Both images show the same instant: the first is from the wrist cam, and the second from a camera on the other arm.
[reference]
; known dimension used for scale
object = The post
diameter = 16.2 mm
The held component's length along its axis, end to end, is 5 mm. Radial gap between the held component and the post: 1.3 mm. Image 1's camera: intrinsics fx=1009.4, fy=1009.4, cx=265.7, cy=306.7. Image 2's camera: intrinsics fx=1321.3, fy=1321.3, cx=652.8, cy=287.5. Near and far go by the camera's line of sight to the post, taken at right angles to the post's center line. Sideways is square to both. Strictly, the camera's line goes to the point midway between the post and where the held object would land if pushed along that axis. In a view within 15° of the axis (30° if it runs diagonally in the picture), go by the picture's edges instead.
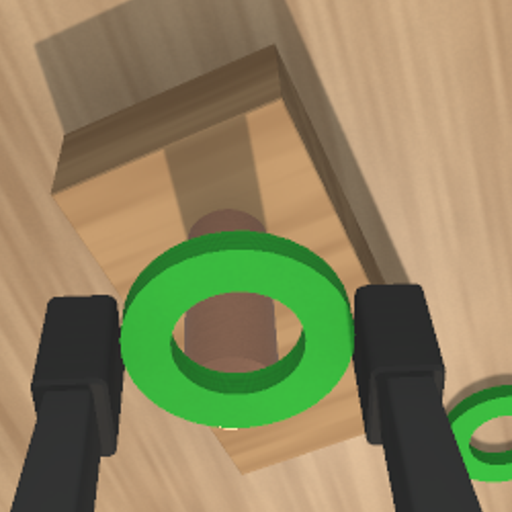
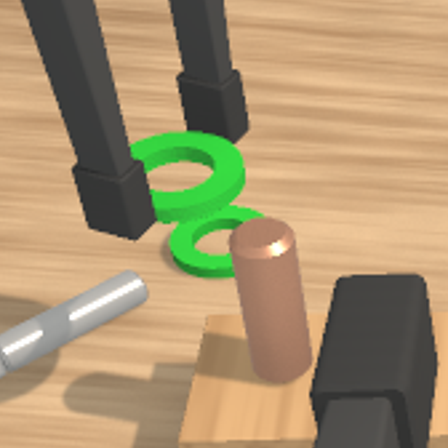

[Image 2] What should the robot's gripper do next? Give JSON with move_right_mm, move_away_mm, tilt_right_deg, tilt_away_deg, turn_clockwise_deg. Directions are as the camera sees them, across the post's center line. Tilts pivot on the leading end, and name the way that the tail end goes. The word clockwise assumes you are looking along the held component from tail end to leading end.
{"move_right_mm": 17.0, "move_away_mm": -15.0, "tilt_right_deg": 0, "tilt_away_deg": 0, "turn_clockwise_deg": 0}
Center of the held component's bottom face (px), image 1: (237, 324)
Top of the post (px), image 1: (232, 402)
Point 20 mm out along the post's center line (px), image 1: (234, 496)
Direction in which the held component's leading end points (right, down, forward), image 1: [-0.05, -0.62, 0.78]
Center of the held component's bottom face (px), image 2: (178, 183)
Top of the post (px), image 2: (260, 232)
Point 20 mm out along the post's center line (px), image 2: (249, 167)
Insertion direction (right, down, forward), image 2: [-0.06, 0.75, 0.66]
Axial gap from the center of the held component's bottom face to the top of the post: 0.76 cm
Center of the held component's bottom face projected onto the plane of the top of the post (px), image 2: (183, 207)
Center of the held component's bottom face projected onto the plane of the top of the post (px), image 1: (236, 291)
